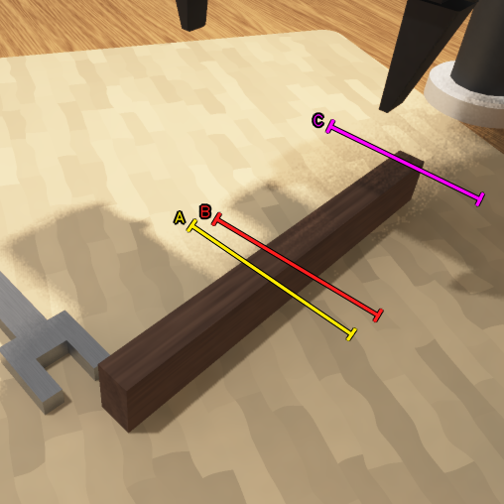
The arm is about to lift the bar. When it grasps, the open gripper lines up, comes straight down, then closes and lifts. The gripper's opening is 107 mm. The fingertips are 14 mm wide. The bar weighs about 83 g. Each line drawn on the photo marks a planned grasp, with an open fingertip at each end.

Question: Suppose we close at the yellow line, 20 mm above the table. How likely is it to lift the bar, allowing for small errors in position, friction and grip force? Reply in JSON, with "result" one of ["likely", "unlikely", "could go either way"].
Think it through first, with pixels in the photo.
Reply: Open fingertips: [191, 225] and [351, 334]
Way in: clear.
The fingers overlap it by 11 mm from their tips.
Width at the pads: 17 mm
Once gripped, the pads press on it head-on.
Weight: about 83 g
Center of mass: [293, 261], 24 mm horizontally from the middle of where it's gripped
The pads can hold that.
Answer: {"result": "likely"}
